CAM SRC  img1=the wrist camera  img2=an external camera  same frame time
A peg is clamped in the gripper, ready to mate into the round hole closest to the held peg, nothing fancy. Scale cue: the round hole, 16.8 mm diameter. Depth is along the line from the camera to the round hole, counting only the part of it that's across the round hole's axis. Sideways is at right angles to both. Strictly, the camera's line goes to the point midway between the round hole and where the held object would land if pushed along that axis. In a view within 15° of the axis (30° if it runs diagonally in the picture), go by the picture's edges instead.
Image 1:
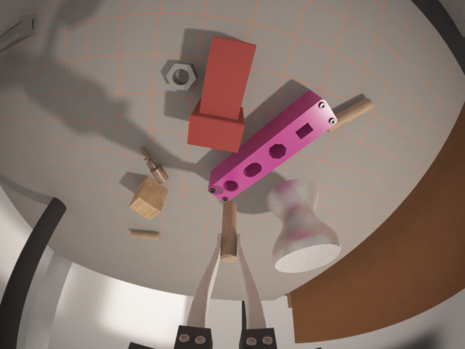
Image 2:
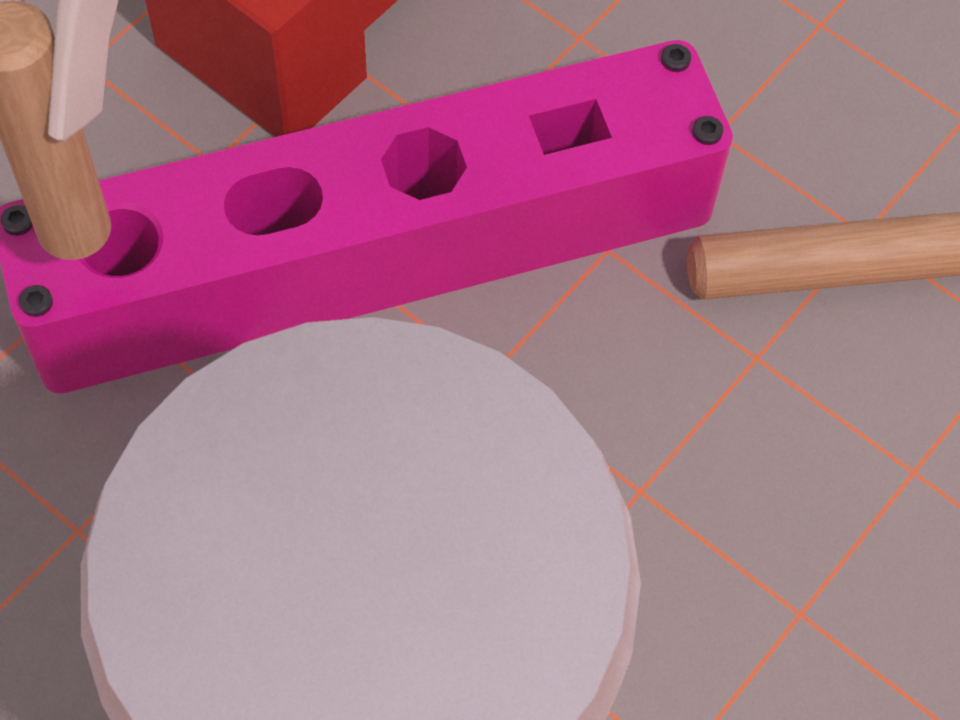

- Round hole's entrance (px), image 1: [230, 186]
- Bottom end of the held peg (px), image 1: [229, 203]
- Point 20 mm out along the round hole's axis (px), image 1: [230, 199]
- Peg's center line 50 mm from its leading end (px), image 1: [228, 242]
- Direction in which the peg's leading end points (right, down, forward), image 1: [0.02, -0.65, 0.76]
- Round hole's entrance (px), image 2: [118, 239]
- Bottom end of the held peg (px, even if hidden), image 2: [75, 232]
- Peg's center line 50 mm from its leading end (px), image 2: [27, 90]
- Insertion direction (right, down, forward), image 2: [-0.03, 0.44, 0.90]
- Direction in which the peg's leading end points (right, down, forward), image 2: [-0.03, 0.44, 0.90]
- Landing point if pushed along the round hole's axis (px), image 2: [90, 274]
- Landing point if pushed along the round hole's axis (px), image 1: [230, 192]
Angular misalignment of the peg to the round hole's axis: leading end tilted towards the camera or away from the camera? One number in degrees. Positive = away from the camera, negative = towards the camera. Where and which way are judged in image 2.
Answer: 0.0
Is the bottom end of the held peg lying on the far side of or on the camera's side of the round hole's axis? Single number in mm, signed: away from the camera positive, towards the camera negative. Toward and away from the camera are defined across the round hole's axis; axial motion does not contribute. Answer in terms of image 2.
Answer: -6.3
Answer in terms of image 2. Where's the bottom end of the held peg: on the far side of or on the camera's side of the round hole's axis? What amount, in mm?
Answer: Camera's side, 6.3 mm
